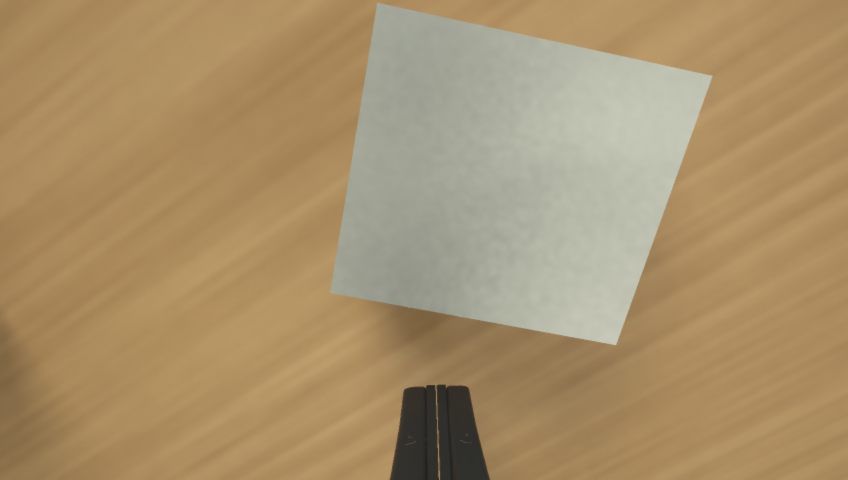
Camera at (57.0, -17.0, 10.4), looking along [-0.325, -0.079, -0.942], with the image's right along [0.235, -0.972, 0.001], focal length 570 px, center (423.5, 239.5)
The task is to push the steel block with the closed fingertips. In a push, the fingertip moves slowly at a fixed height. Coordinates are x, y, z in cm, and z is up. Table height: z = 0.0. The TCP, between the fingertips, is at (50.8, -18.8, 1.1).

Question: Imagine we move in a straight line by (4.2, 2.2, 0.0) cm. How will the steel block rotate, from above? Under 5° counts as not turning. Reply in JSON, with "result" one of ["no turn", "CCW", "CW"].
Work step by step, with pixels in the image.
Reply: The push goes from (436, 395) to (369, 159).
In the image, it goes mostly up.
The center of mass is at (497, 171). Projected to the push's height, it's at (495, 167).
The push's line passes left of the center of mass.
Pushing up, left of the center of mass, turns it clockwise.
Answer: {"result": "CW"}
